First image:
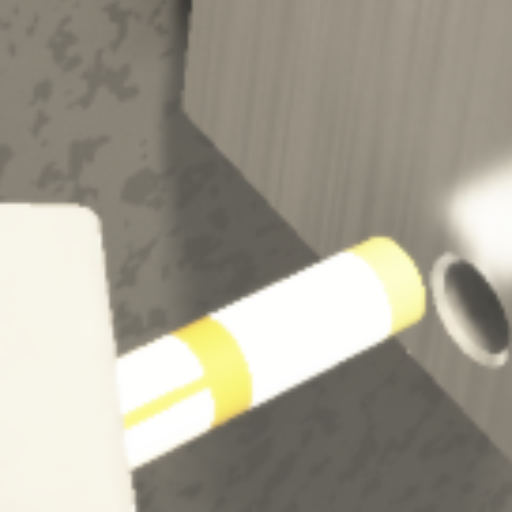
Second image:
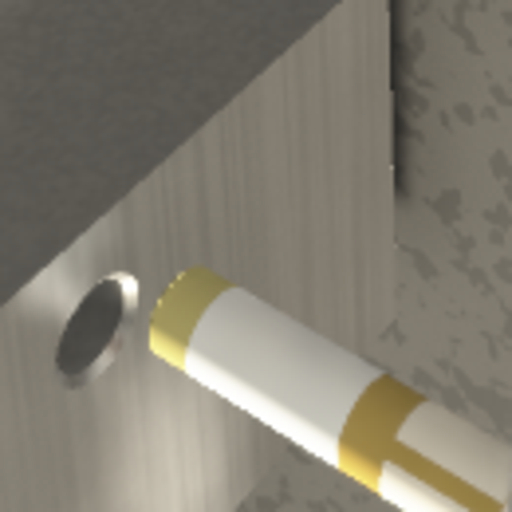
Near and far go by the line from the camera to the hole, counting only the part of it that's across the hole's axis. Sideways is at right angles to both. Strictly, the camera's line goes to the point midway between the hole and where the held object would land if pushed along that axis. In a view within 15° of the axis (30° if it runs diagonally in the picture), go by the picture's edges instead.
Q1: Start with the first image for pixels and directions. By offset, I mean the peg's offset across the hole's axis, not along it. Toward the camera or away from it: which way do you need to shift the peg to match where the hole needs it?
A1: Toward
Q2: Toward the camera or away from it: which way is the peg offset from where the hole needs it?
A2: Away
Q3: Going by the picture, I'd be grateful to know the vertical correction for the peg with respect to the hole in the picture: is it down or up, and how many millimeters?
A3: Down, 4.1 mm
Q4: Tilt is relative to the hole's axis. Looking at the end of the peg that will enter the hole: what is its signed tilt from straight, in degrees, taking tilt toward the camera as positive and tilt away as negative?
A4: -3°
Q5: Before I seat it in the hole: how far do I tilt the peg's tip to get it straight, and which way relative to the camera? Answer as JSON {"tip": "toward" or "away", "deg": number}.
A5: {"tip": "toward", "deg": 3}
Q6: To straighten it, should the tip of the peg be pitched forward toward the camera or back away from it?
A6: The tip should be pitched forward toward the camera.
